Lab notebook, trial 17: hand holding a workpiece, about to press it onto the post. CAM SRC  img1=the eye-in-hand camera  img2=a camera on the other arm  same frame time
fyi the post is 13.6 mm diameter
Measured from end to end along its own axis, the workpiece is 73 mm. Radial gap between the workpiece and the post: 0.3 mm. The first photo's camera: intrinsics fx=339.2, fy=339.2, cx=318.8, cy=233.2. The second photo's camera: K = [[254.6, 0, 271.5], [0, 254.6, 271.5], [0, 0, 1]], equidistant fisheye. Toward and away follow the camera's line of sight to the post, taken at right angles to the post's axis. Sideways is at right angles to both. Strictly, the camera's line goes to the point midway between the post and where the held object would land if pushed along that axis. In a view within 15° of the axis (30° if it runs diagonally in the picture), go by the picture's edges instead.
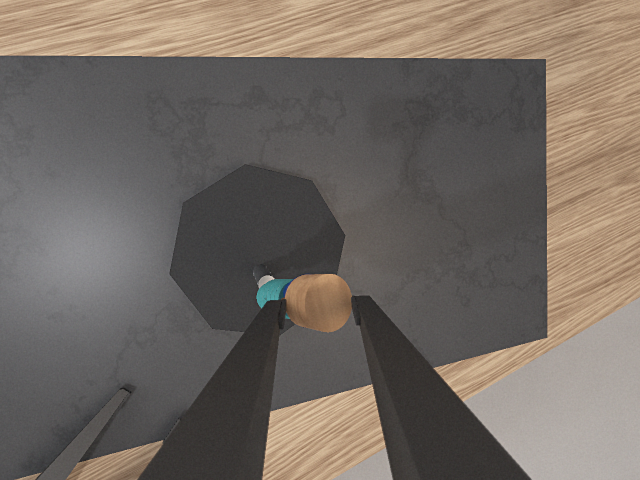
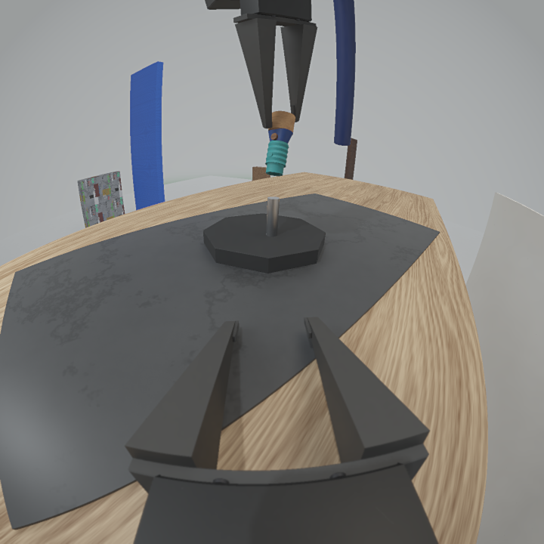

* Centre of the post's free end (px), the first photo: [267, 284]
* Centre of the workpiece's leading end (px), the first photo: [269, 296]
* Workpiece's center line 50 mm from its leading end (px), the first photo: [306, 300]
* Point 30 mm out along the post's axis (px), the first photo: [272, 295]
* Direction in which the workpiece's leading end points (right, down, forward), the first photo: [-0.53, 0.11, 0.84]
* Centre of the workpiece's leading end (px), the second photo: [274, 174]
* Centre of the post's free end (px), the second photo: [273, 197]
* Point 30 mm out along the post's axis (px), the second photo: [274, 172]
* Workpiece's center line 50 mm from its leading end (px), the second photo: [280, 133]
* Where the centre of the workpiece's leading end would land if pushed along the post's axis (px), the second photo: [273, 198]
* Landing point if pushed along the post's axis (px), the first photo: [264, 286]

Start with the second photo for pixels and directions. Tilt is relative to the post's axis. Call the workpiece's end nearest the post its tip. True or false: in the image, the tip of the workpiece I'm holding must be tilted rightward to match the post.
True

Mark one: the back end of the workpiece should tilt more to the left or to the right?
left

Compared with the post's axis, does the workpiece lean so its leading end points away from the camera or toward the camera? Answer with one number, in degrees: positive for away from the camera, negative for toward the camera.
-20

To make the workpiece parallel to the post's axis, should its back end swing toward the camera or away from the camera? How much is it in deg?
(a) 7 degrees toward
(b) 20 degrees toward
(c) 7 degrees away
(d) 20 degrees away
b

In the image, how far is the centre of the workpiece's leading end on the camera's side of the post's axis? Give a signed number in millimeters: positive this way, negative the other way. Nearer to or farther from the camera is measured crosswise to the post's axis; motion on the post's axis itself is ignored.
2.3

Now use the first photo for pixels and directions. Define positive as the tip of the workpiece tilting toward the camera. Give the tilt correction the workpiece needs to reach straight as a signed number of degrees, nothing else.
4
